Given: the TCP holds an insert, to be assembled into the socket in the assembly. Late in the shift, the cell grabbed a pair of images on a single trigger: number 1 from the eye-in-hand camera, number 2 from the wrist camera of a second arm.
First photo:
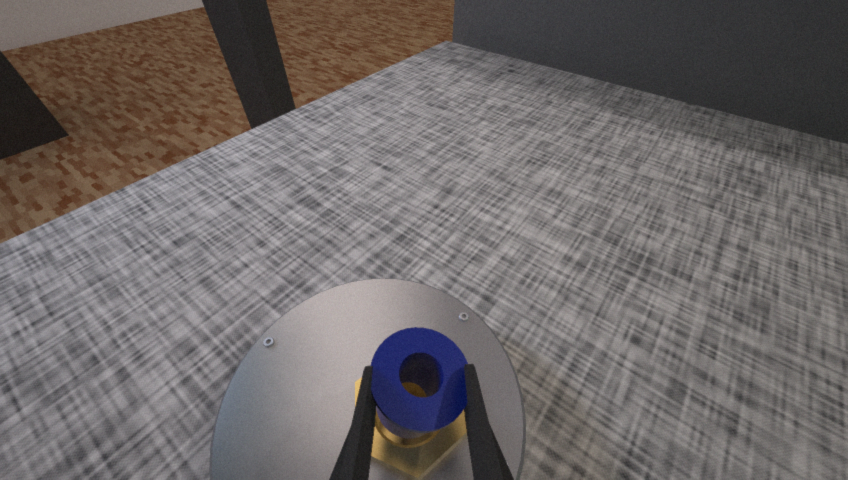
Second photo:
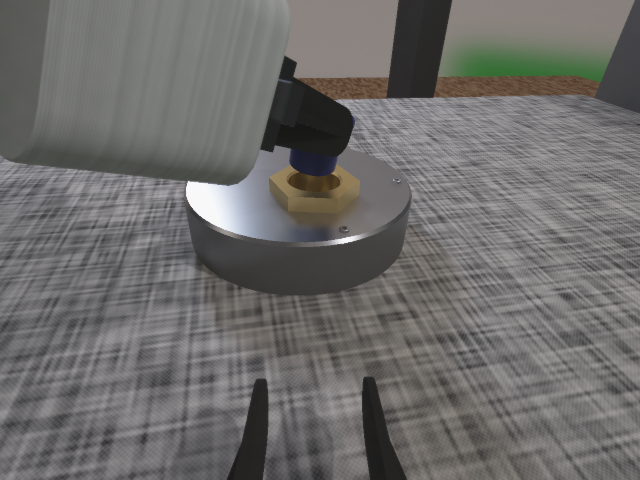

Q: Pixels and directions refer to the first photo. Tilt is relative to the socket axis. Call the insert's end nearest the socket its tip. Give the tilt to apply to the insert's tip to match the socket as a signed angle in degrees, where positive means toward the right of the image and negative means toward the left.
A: +10.5°

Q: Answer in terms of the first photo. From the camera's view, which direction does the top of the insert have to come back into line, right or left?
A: Left

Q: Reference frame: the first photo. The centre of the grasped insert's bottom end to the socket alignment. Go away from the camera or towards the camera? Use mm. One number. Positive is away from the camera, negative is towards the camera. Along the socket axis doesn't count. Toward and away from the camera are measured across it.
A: +2.1

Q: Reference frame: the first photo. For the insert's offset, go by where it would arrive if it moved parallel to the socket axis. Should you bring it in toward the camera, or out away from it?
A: Out away from it

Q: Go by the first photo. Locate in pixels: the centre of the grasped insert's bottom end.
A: (408, 401)

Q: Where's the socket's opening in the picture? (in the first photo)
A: (409, 404)

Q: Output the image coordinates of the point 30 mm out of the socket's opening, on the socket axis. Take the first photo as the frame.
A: (407, 374)

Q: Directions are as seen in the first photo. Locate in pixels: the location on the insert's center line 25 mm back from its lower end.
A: (420, 376)

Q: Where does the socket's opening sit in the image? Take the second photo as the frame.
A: (314, 179)

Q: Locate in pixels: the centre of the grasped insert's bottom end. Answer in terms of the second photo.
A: (312, 163)

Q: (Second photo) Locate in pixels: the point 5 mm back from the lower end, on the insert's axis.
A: (313, 154)

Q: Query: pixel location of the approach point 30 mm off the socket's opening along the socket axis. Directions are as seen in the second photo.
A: (316, 124)

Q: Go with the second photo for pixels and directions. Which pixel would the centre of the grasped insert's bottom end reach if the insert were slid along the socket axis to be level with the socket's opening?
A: (312, 180)

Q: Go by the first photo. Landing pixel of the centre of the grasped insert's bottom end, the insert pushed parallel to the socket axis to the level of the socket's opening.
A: (409, 410)
